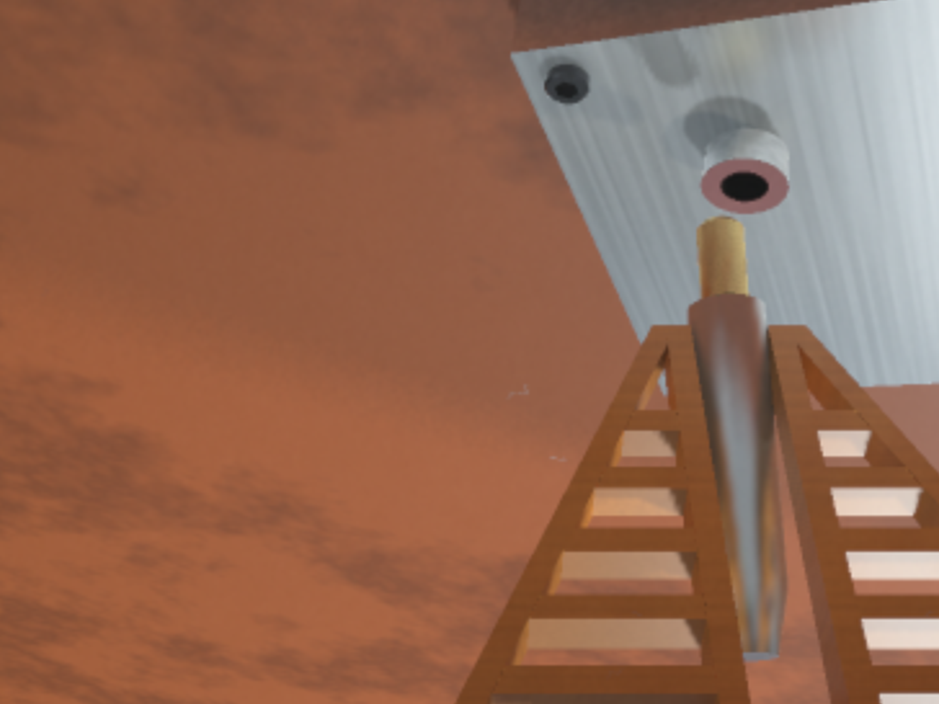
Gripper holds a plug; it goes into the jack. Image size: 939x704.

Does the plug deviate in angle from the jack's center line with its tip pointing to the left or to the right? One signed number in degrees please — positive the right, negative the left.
-8

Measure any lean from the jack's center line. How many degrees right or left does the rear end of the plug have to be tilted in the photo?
8° left.

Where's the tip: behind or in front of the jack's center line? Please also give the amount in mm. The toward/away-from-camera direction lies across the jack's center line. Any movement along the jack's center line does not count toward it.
In front, 2 mm

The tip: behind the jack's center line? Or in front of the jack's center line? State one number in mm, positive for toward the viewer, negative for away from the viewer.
2

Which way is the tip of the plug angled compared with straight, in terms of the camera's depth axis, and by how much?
Toward the camera, 12°

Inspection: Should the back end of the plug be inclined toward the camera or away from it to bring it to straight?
The back end should be inclined 12° toward the camera.

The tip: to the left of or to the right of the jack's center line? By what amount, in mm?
Left, 3 mm

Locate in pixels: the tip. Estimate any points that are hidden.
(719, 223)

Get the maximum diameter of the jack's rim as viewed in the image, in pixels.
49 px

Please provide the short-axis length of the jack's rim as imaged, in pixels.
30 px

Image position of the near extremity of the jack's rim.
(745, 171)

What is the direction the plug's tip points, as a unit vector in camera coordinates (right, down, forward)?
[0.00, -0.93, 0.37]

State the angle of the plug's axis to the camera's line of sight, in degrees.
64°

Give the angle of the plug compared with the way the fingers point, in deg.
22°

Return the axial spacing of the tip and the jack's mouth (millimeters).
7 mm

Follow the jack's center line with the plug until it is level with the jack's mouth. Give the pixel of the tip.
(723, 177)

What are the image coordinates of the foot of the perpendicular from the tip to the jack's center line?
(741, 232)
